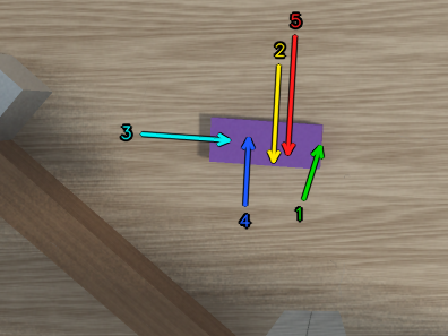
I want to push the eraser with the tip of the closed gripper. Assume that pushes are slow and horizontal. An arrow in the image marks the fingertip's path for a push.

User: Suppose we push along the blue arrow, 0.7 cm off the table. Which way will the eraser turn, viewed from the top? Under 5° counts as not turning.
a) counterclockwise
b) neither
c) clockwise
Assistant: c
